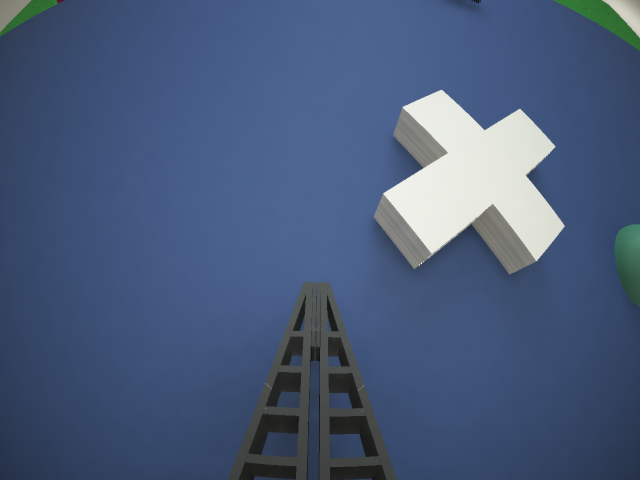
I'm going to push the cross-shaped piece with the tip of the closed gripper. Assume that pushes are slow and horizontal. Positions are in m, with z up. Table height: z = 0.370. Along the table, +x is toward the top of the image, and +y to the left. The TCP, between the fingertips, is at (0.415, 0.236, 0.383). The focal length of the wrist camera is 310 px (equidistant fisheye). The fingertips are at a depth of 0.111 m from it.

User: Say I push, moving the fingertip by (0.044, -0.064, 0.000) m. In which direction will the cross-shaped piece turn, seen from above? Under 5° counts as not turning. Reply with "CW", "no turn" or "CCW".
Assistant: no turn

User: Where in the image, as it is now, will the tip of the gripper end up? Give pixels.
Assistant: (461, 188)
